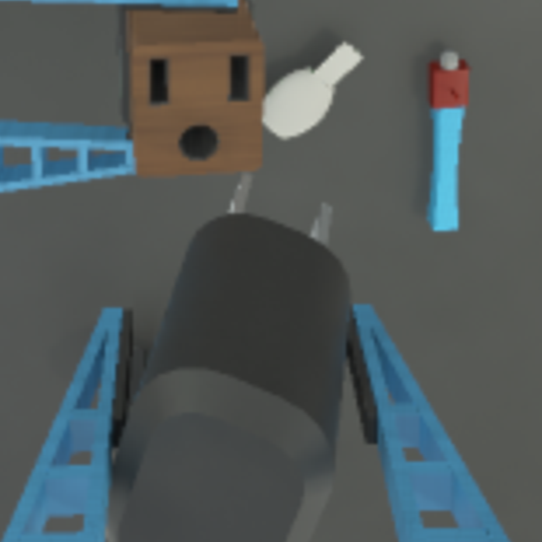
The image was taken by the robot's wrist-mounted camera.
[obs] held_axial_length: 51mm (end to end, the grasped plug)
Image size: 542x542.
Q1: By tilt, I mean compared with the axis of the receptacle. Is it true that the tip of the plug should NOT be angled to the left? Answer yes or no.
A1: no

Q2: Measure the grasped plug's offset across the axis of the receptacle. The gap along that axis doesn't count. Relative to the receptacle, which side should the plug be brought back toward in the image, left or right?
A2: Left

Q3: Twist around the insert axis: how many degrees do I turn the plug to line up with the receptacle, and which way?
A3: 17°, counterclockwise

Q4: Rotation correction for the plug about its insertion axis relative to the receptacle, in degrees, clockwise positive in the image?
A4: -17

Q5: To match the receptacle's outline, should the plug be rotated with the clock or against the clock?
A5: against

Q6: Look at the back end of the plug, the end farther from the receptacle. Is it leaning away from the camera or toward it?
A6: Toward it

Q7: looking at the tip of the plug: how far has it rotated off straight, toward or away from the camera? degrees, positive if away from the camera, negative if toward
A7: +5°

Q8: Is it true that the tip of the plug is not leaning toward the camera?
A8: Yes

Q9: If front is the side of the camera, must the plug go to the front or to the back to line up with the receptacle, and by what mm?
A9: To the front, 18 mm.

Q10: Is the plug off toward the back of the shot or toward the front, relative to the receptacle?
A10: Toward the back
